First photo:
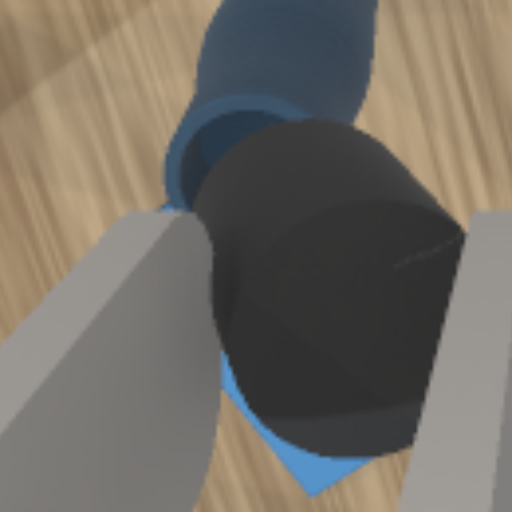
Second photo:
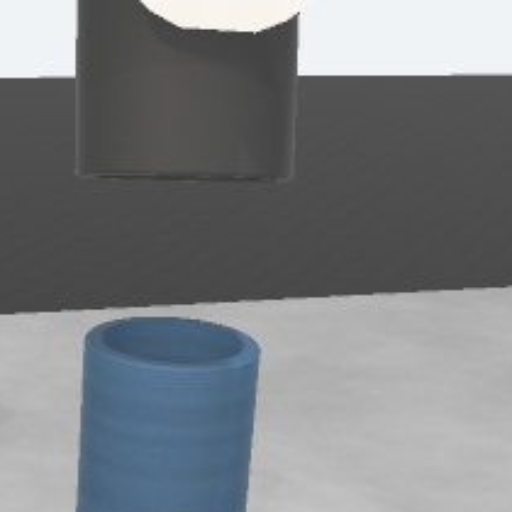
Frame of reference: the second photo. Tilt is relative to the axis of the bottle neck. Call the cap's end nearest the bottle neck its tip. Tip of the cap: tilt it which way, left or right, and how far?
3° to the left
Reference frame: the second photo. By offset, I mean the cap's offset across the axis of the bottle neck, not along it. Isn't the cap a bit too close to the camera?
No
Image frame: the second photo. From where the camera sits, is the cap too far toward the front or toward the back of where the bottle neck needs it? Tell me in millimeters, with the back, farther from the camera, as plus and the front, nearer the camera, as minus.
+6.2 mm
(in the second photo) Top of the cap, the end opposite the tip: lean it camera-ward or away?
Camera-ward
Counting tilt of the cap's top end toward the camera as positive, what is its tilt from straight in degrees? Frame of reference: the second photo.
-13°
